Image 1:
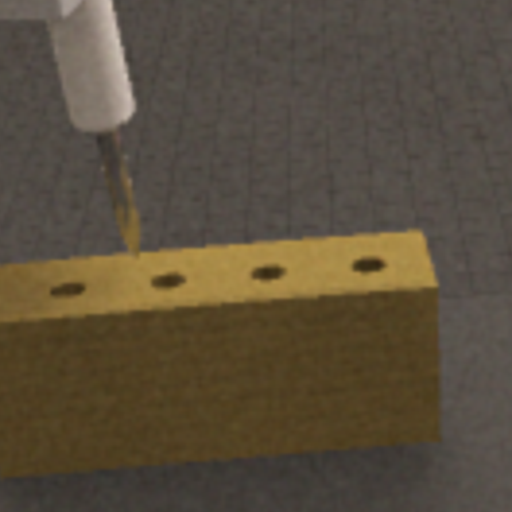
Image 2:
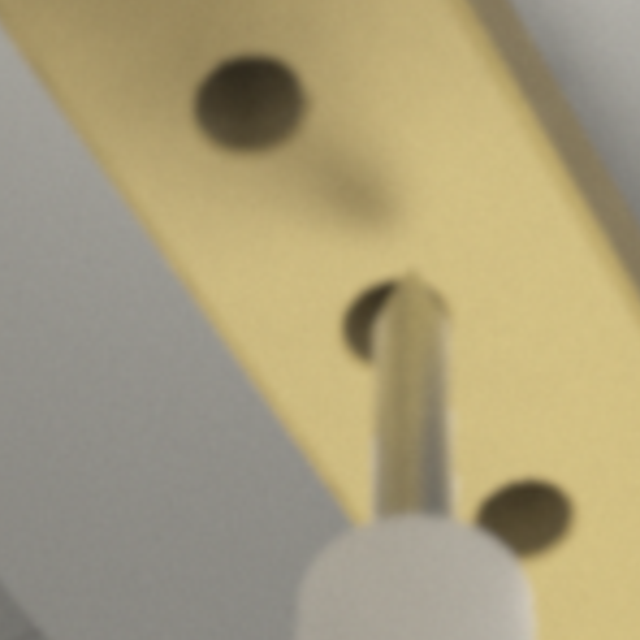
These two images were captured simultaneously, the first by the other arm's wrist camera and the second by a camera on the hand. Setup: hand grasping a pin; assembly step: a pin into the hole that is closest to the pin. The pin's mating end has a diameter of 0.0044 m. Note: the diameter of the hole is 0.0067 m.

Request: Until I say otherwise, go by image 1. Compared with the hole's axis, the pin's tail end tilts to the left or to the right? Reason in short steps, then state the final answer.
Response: Leading end at x=137, y=258
50 mm back along its center line: x=81, y=21
If it were straight, that would be at x=111, y=5
The difference has a component of 31.0 px to the left
At about 5.7 px/mm, that's 31.0 / 5.7 = 5.4 mm
Its tail end leans asin(5.4 / 50) = 6° that way, so its leading end points to the right
So: Left
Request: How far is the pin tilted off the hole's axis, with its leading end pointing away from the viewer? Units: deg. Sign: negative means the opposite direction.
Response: +6
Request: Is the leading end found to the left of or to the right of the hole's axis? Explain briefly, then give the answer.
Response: Leading end at x=137, y=258, hole at x=167, y=280
Gap along the axis ≈ 3.5 mm
Pushed straight in, it lands at x=139, y=274
Its miss has a component of 27.7 px to the left
Scale that way ≈ 5.3 px/mm
Offset = 27.7 / 5.3 = 5.2 mm
So: Left
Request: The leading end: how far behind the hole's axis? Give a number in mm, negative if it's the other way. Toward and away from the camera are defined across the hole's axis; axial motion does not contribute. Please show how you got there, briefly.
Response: Image 1: leading end at x=137, y=258, hole at x=167, y=280
Image 2: leading end at x=411, y=272, hole at x=395, y=326
Let g be the gap along the axis, d the offset away from image 1's camera, and s the offset to the right in image 1
s ≈ -5.2 mm
In image 1 it looks 4.7 mm out along the axis: 0.9 g + 0.44 d = 4.7
In image 2 it looks 1.8 mm across the axis (right is positive): 0.95 d + 0.32 s = 1.8
Solving: g = 3.4 mm, d = 3.6 mm
So: +3.6
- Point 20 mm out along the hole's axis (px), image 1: x=157, y=182
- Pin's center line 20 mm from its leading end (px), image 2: x=413, y=472
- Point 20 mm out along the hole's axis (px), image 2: x=449, y=532
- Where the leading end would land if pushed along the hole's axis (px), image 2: x=402, y=240
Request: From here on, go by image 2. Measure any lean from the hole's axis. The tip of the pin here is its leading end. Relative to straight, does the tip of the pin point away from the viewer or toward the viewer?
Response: away
